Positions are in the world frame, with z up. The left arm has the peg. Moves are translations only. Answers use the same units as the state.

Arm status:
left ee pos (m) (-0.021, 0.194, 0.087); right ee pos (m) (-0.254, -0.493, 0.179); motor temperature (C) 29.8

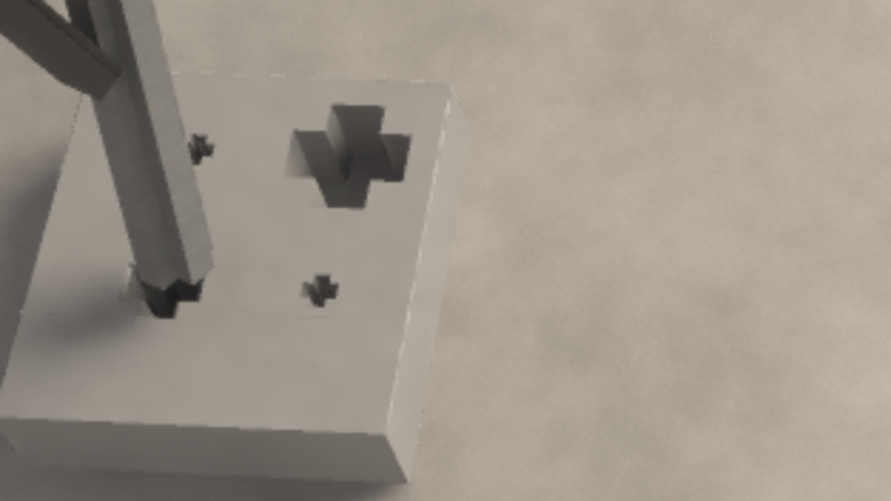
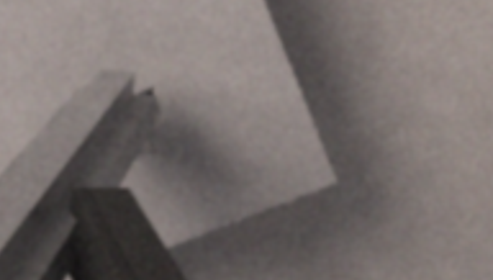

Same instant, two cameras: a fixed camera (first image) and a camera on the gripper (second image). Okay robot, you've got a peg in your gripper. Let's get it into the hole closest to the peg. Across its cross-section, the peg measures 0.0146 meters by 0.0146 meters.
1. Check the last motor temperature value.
29.8 C
